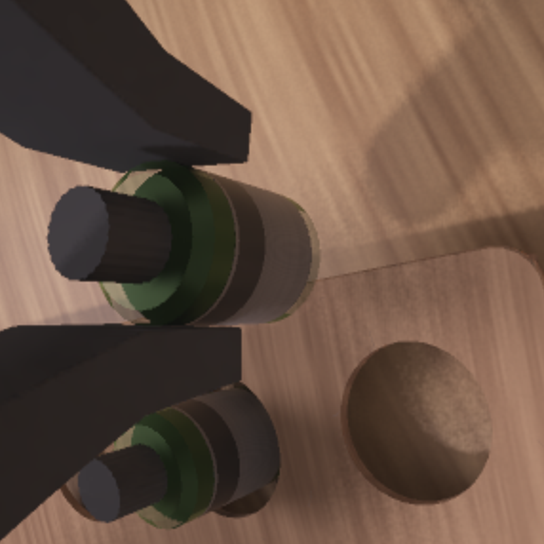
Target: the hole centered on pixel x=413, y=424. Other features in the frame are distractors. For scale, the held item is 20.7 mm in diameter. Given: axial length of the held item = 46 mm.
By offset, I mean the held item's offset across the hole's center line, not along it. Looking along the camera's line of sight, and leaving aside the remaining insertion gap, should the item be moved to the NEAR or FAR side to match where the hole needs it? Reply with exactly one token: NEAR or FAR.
NEAR

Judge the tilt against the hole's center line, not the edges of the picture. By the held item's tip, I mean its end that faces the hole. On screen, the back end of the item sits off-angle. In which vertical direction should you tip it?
Down

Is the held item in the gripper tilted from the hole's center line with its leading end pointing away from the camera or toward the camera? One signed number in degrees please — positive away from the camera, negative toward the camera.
5.0

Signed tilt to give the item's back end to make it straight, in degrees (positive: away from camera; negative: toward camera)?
+5.0°
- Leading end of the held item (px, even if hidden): (270, 258)
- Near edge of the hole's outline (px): (490, 412)
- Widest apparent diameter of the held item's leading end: 104 px
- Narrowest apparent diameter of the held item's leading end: 85 px
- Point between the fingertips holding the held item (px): (174, 245)
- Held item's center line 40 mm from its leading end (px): (110, 237)
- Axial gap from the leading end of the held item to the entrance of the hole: 12.2 mm
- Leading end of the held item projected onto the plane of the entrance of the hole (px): (307, 259)
